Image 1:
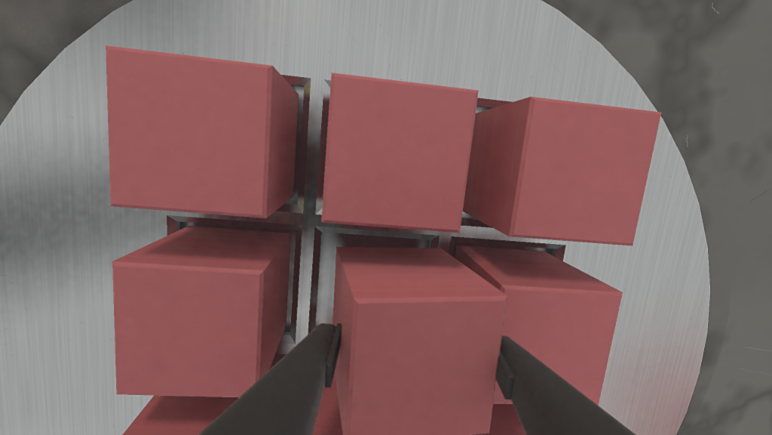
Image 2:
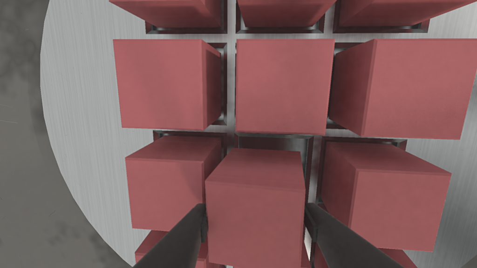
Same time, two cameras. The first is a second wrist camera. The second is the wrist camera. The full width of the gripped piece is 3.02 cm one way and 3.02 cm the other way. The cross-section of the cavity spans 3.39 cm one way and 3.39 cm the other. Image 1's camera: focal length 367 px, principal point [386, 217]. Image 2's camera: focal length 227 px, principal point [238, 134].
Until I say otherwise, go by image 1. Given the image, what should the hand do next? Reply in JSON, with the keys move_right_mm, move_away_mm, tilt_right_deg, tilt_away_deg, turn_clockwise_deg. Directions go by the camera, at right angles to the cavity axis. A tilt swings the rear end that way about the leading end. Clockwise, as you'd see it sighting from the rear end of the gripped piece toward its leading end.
{"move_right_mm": -3.5, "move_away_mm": 0.2, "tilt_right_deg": -7, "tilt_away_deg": -1, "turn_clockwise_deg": 1}
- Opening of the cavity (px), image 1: [372, 290]
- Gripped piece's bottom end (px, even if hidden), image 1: [386, 297]
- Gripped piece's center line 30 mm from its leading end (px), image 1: [416, 352]
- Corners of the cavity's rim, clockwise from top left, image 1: [321, 233], [432, 241], [420, 343], [313, 338]
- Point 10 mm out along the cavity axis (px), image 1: [374, 303]
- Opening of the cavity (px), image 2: [271, 171]
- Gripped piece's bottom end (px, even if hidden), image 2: [265, 179]
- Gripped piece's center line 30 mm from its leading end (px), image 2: [255, 216]
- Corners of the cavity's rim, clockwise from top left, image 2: [238, 137], [309, 139], [303, 204], [237, 200]
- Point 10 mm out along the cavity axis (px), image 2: [272, 179]
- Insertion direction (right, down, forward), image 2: [0.10, -0.22, 0.97]
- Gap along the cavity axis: 8.0 mm
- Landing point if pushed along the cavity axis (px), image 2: [264, 173]
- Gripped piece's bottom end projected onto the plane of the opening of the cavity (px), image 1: [383, 287]
